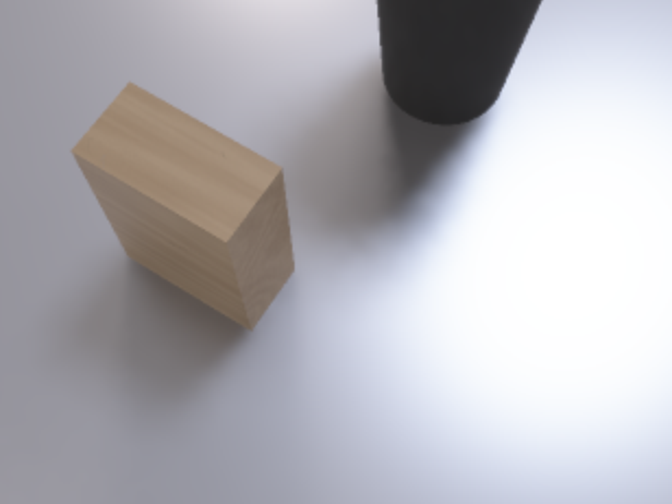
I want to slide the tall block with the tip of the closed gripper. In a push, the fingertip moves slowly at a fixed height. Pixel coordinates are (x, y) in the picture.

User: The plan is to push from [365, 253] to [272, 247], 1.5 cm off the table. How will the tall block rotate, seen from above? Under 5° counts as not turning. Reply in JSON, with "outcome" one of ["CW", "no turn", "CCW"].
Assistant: {"outcome": "no turn"}
